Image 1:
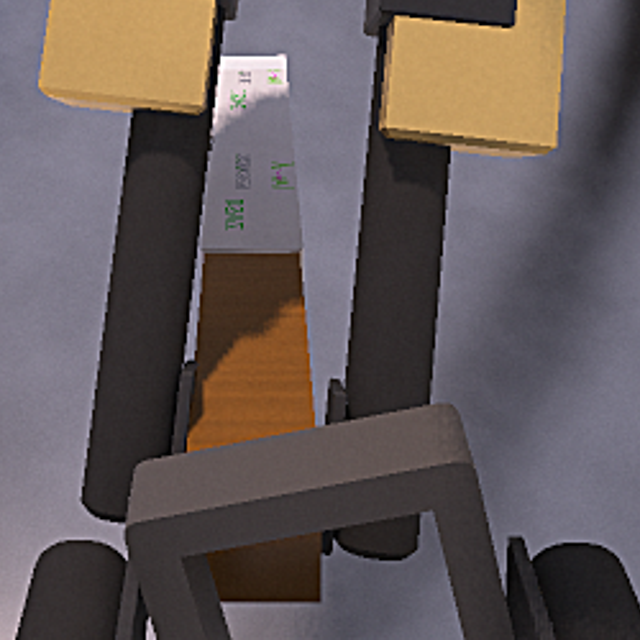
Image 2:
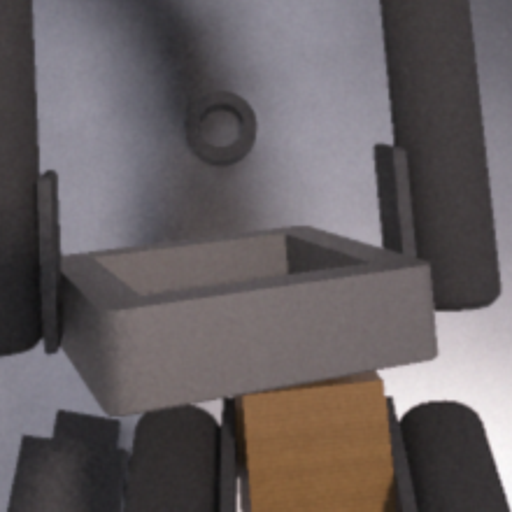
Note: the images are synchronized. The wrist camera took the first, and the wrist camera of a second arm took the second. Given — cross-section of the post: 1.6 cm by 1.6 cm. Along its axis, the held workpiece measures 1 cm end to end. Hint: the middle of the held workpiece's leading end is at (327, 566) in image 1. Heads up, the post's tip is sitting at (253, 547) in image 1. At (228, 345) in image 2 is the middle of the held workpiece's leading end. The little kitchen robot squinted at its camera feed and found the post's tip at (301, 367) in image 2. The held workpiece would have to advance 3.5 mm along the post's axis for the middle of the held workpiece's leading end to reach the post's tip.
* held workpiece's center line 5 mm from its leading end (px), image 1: (330, 601)
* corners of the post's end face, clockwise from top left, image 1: (182, 489), (321, 489), (321, 603), (187, 602)
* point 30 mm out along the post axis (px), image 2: (279, 112)
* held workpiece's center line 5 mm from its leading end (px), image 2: (225, 301)
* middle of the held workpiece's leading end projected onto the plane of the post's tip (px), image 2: (231, 376)
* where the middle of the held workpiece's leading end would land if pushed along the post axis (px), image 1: (325, 543)

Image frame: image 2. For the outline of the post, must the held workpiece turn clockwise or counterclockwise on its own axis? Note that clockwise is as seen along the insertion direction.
clockwise

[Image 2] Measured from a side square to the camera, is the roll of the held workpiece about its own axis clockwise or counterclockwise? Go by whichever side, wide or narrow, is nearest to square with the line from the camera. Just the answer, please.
counterclockwise

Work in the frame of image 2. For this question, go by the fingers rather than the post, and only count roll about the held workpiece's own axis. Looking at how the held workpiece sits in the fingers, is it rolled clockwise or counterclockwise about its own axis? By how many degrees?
13° counterclockwise

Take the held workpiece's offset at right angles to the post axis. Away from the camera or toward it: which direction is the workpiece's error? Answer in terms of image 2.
Toward the camera.

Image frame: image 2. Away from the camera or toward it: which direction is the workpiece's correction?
Away from the camera.

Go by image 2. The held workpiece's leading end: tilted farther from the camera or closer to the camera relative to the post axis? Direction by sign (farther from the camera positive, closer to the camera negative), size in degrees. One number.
0

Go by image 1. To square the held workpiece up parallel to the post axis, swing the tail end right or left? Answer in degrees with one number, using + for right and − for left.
0

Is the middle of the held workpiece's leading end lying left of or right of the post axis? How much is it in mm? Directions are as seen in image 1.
8.5 mm right
